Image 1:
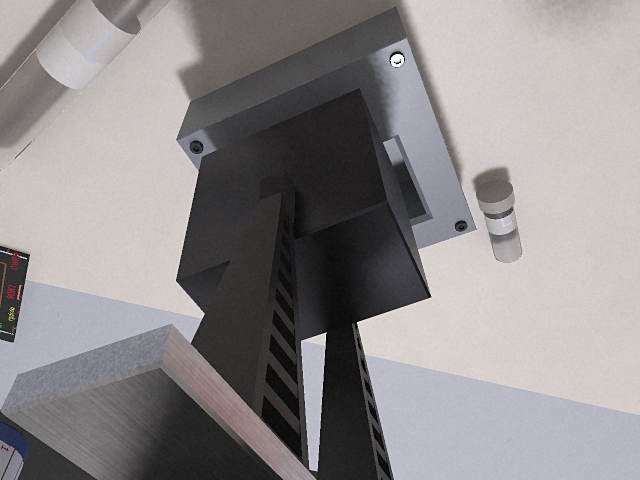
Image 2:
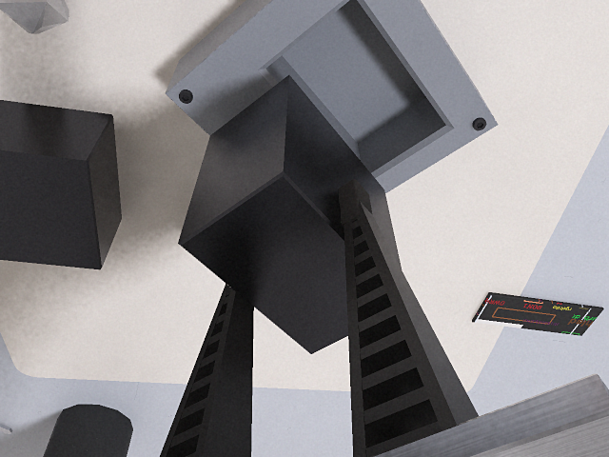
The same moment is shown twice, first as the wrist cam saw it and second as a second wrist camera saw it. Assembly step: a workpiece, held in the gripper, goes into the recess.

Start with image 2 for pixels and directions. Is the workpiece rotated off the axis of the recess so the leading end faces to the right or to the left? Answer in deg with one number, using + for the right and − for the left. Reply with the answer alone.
0

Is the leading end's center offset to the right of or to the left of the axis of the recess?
left

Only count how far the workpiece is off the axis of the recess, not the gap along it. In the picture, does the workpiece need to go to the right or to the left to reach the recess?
It needs to go to the right.

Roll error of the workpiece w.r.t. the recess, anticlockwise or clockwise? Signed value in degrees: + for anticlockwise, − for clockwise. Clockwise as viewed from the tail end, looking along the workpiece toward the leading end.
-1

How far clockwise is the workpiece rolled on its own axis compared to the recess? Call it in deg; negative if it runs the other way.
+1

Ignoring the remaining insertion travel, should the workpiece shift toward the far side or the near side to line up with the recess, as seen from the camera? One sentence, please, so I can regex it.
It should shift toward the near side.

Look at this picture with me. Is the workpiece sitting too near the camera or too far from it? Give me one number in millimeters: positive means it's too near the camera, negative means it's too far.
-18 mm

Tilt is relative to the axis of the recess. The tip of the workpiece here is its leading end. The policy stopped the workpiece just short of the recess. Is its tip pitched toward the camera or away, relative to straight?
Its tip is pitched away from the camera.

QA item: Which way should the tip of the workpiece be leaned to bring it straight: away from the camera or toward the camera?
The tip should be leaned 2° toward the camera.
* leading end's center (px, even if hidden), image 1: (301, 164)
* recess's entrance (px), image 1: (339, 207)
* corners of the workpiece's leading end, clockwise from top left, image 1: (205, 156), (358, 89), (393, 172), (253, 227)
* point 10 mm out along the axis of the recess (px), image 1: (340, 222)
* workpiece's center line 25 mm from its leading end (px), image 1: (303, 206)
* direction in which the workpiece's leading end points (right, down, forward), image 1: [-0.05, -0.64, 0.77]
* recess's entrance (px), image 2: (359, 100)
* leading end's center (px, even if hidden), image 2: (300, 162)
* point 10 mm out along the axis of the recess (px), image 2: (362, 113)
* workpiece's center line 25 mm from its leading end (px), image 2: (300, 200)
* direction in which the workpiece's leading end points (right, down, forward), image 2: [0.00, -0.61, 0.79]
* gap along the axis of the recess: 10 mm
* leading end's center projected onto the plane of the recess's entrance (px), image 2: (300, 149)
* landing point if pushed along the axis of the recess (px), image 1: (301, 150)
